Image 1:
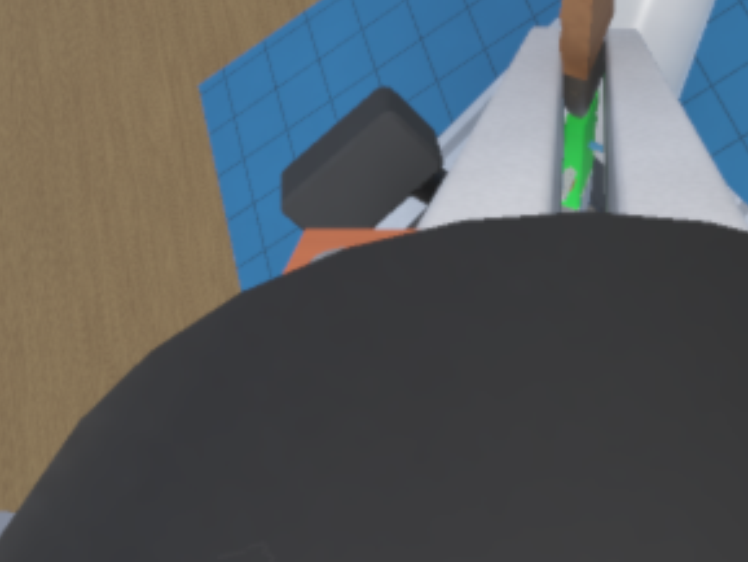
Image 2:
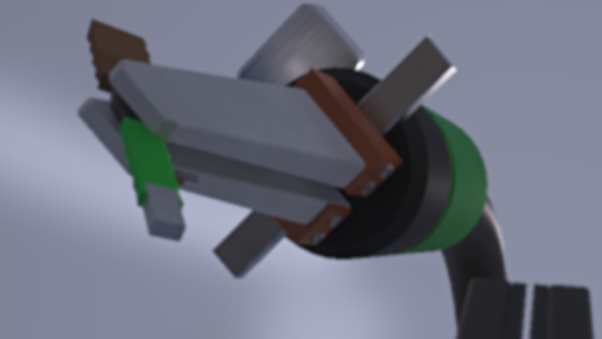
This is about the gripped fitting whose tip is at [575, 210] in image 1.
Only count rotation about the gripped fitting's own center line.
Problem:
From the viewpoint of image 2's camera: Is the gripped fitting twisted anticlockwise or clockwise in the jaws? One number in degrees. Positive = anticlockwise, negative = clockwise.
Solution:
19
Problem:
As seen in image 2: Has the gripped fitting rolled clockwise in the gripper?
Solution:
no
